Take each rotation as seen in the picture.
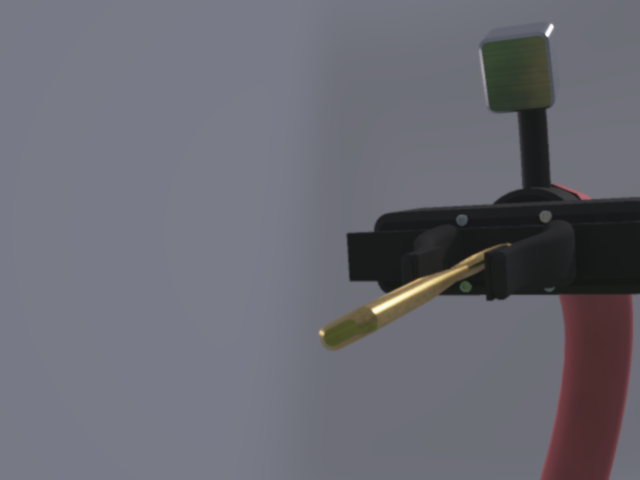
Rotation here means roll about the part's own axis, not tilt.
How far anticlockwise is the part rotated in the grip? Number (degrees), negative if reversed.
+25

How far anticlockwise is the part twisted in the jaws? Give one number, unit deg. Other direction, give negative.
+25

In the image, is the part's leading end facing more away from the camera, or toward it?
toward
